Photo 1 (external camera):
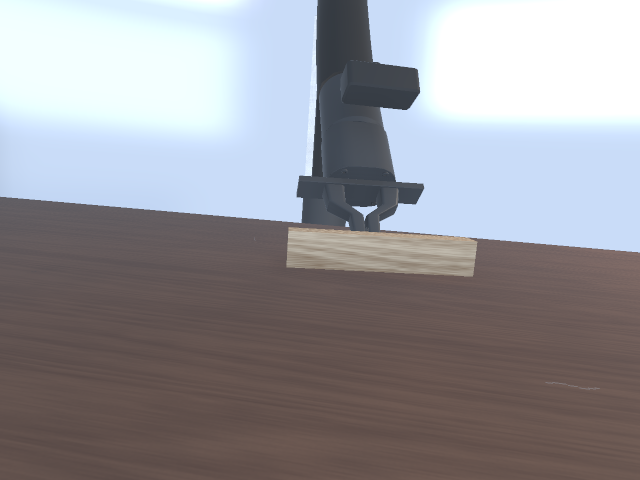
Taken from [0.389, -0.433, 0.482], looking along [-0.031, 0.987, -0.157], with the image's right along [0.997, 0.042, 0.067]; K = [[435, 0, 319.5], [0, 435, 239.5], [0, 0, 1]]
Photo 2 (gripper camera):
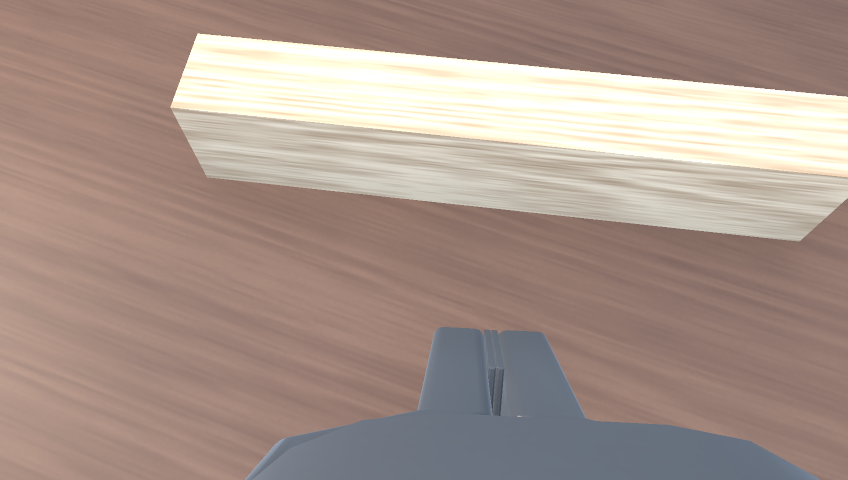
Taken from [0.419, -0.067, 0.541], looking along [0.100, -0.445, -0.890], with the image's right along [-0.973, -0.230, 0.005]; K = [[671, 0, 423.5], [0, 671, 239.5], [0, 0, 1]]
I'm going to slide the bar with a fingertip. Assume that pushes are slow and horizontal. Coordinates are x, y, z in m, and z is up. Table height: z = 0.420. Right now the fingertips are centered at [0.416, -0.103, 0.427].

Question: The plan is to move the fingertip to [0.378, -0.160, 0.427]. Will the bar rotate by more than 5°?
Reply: Yes.

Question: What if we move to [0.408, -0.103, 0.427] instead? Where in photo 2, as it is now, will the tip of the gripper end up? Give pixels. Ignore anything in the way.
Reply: [533, 371]
